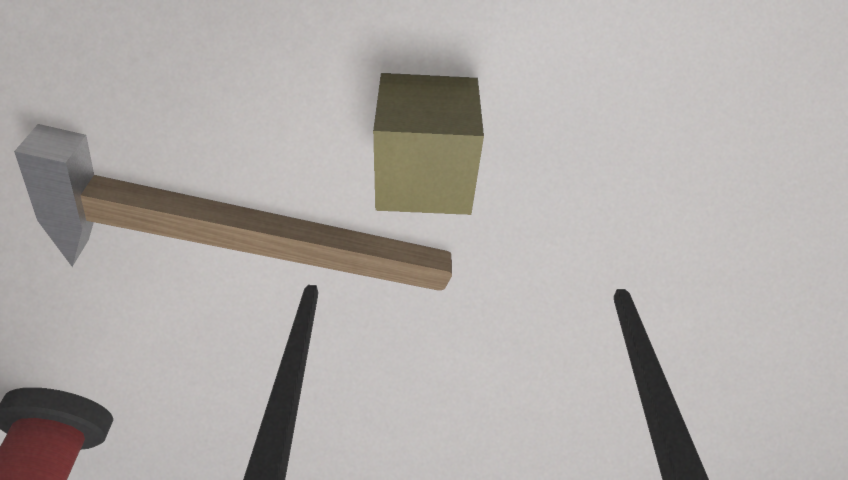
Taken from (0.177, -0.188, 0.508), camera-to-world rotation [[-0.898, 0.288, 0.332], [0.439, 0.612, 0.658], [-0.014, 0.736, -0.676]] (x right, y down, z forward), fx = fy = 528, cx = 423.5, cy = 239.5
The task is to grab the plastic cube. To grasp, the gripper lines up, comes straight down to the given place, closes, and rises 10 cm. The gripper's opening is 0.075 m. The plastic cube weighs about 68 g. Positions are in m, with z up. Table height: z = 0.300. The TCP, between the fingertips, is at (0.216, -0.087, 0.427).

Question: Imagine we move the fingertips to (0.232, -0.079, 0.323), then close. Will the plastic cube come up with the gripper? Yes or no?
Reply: Yes
